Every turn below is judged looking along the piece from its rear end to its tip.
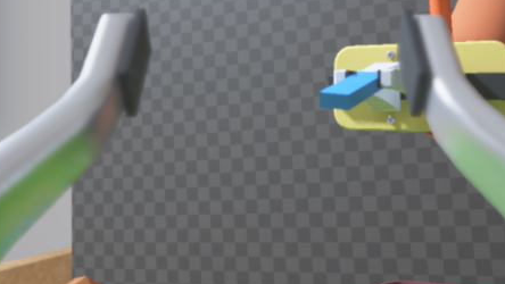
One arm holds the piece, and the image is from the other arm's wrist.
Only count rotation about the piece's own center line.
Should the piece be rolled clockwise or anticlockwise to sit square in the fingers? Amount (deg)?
5° clockwise
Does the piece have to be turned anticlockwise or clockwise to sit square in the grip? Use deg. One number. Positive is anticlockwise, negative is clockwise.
-5
